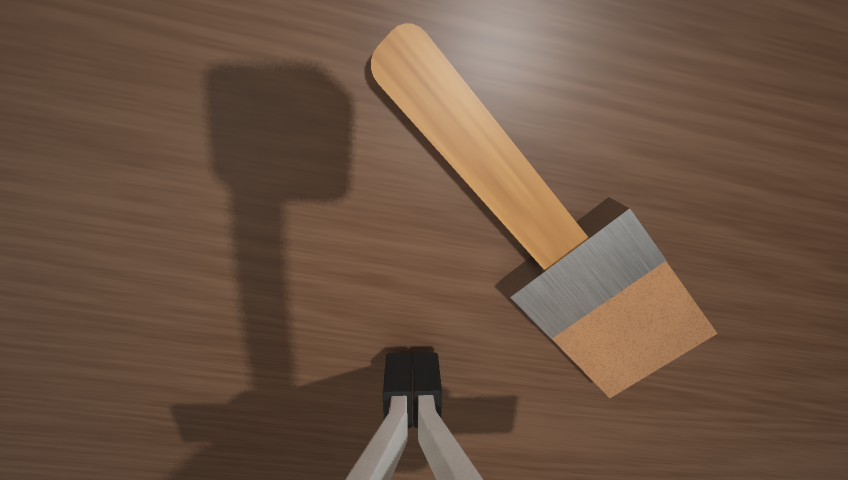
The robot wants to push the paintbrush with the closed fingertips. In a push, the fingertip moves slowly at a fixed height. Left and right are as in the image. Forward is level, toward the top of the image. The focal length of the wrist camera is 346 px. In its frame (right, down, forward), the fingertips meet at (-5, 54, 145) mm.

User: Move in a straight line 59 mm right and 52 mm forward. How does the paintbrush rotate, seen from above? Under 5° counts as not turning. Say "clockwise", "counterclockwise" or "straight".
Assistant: straight
